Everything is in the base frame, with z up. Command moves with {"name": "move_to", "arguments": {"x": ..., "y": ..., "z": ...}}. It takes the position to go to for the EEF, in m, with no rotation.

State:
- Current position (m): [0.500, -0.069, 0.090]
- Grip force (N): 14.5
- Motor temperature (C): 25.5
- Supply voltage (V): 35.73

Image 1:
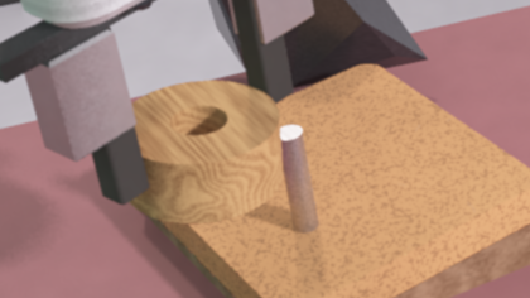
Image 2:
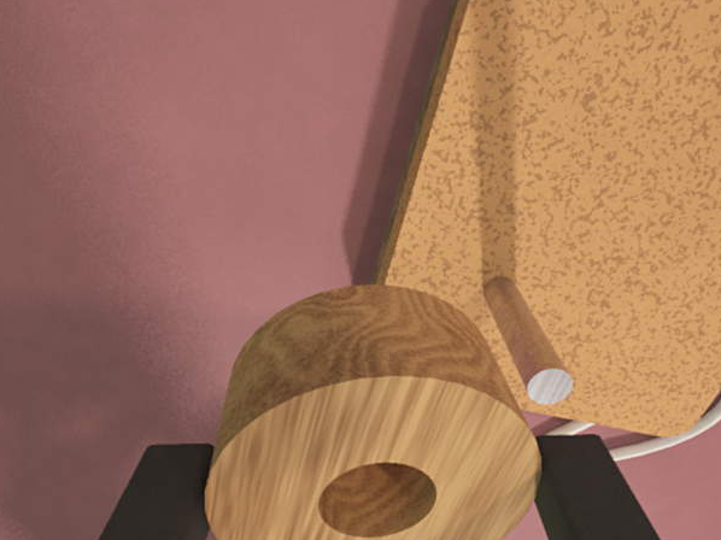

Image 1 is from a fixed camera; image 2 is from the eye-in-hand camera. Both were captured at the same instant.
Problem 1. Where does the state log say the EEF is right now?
[0.500, -0.069, 0.090]
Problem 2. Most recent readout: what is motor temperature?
25.5 C
